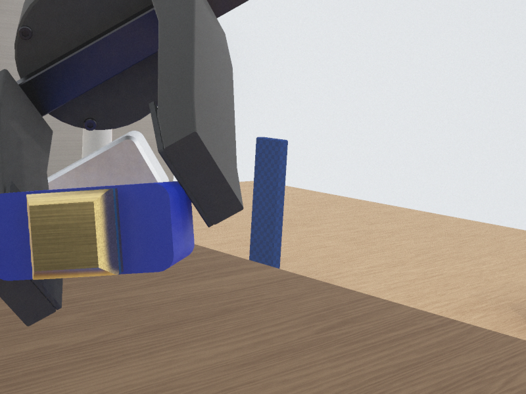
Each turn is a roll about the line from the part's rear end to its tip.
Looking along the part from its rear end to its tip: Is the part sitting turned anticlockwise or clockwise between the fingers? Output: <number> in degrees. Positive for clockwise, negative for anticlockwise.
-25

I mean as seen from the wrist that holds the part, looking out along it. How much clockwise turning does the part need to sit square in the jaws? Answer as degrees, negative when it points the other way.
25

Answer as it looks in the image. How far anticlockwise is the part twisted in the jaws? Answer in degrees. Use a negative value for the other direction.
-25

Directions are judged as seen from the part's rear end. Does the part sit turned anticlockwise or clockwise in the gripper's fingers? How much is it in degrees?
25 deg anticlockwise
